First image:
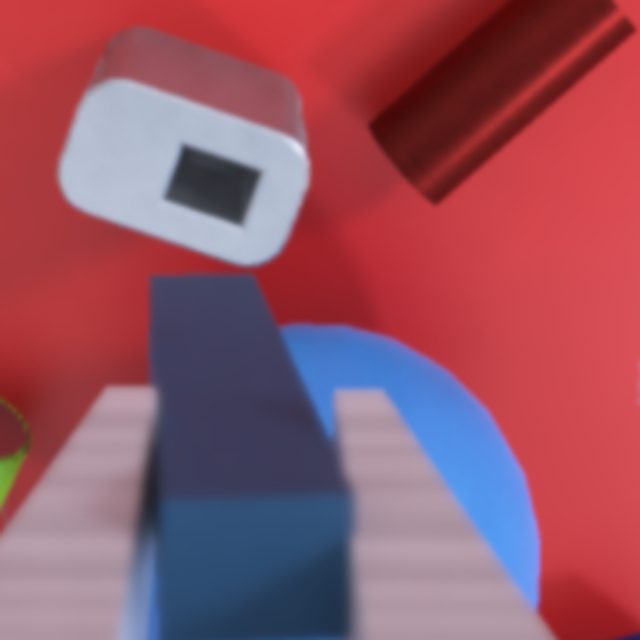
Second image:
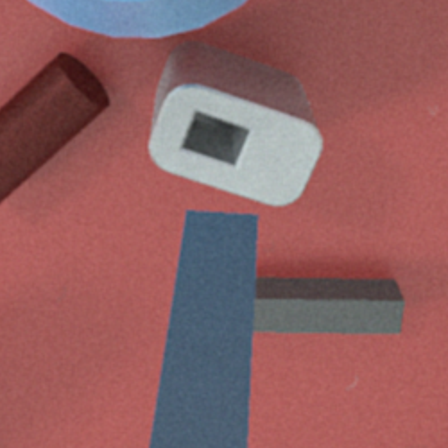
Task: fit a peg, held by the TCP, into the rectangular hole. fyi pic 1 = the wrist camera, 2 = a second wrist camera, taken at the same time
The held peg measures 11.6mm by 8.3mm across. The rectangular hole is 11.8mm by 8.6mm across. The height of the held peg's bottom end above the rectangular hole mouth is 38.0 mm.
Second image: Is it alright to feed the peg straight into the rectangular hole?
No. Tilt the peg's back end 6° right and 13° closer to the camera, pivoting on its leading end. Turn it 19° clockwise, as seen from its back end. Then guide it straight in.
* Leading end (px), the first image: (201, 312)
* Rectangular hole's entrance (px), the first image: (212, 187)
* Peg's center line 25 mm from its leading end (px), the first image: (215, 375)
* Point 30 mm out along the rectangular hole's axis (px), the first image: (204, 280)
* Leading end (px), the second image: (221, 231)
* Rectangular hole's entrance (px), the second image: (216, 140)
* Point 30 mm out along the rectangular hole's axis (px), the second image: (220, 208)
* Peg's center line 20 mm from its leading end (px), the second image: (212, 327)
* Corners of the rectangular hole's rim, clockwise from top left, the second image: (196, 112), (250, 131), (235, 167), (181, 149)
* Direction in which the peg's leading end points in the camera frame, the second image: [0.09, -0.59, 0.80]
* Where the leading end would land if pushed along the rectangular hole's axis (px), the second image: (216, 139)
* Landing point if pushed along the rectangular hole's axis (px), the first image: (212, 188)
